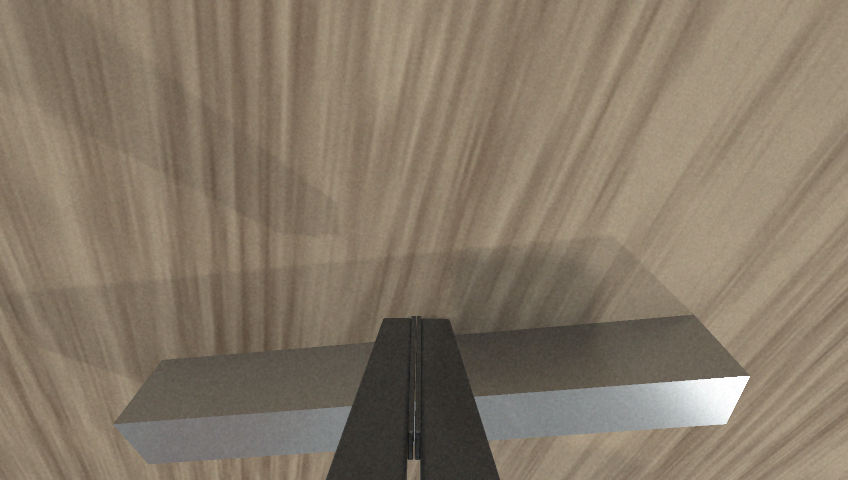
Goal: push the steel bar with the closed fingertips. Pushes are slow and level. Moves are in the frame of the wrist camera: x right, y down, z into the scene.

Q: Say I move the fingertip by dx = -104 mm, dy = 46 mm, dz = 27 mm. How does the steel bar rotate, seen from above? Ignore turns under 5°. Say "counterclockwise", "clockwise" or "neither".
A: counterclockwise

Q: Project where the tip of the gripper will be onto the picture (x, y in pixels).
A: (111, 446)

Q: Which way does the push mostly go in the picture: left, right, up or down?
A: left
